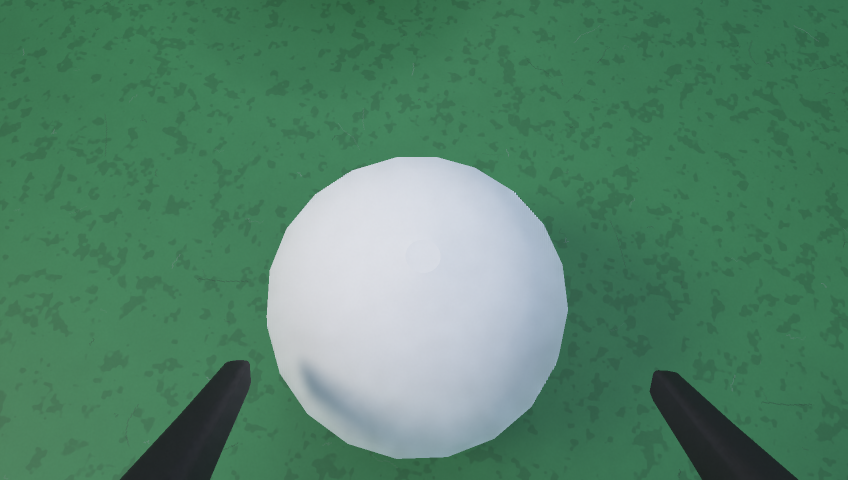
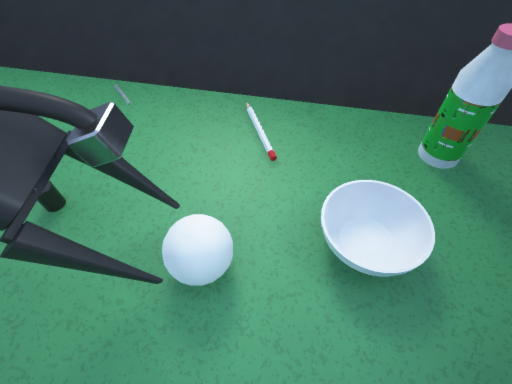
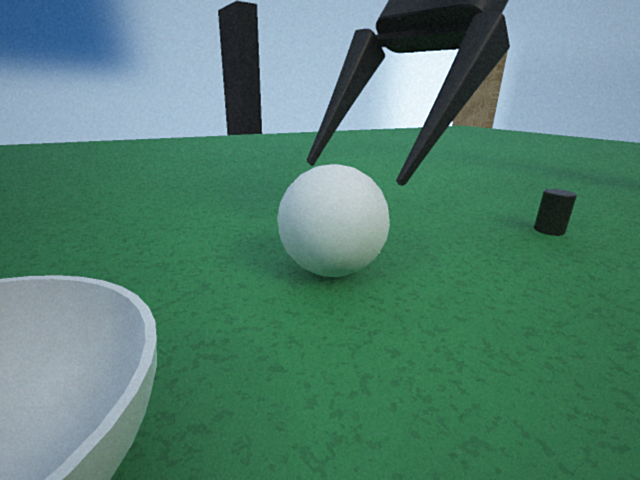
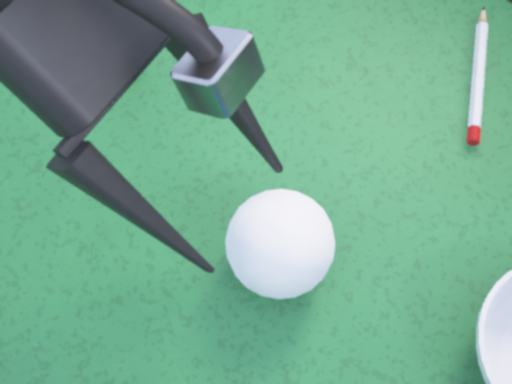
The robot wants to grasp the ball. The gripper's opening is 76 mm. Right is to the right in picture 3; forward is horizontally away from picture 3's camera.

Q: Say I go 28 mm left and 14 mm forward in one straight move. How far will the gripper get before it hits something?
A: About 16 mm
